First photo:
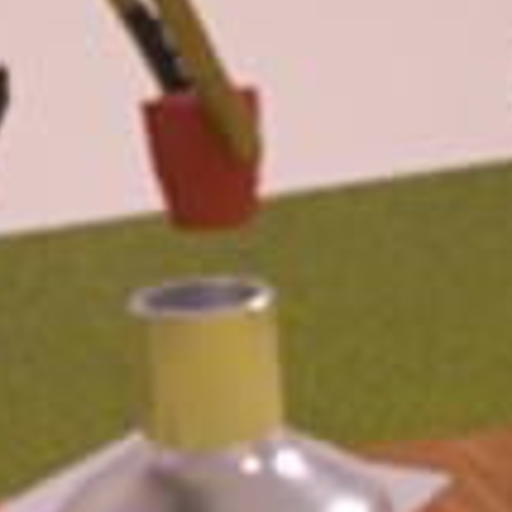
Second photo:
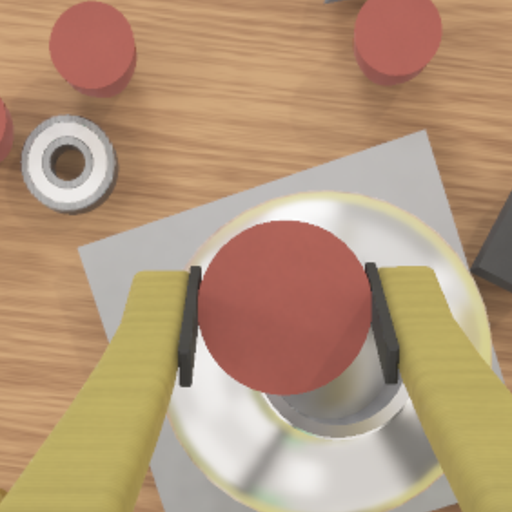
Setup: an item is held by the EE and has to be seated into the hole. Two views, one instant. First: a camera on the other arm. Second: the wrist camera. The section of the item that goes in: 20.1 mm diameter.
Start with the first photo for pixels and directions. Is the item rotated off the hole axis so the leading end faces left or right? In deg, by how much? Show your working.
Leading end at [214, 222]
20 mm back along its center line: [201, 112]
If it were straight, that would be at [204, 112]
The difference has a component of 3.7 px left
At about 5.66 px/mm, that's 3.7 / 5.66 = 0.7 mm
Its rear end leans asin(0.7 / 20) = 2° that way, so its leading end points right
Answer: right, 2°
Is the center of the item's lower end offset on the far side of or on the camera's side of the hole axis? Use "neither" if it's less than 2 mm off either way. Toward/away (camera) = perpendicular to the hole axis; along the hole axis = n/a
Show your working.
Leading end at [214, 222], hole at [200, 296]
Gap along the axis ≈ 10.8 mm
Pushed straight in, it lands at [219, 280]
Its miss has a component of 13.5 px away from the camera
Scale that way ≈ 1.34 px/mm
Offset = 13.5 / 1.34 = 10.1 mm
Answer: far side
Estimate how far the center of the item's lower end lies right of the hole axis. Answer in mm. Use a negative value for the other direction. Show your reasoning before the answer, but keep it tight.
Leading end at [214, 222], hole at [200, 296]
Gap along the axis ≈ 10.8 mm
Pushed straight in, it lands at [219, 280]
Its miss has a component of 20.8 px right
Scale that way ≈ 5.6 px/mm
Offset = 20.8 / 5.6 = 3.7 mm
Answer: 3.7
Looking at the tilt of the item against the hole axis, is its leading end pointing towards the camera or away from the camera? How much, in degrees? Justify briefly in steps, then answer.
If it were straight, the item would be seen about 79° from end-on
It's seen about 79° from end-on
Its rear end leans 79 - 79 = 0°
Answer: 0°
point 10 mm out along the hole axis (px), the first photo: [195, 240]
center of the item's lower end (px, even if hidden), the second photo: [281, 311]
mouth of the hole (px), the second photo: [338, 356]
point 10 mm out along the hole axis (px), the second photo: [343, 355]
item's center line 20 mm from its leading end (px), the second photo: [283, 308]
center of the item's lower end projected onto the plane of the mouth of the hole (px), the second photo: [279, 315]
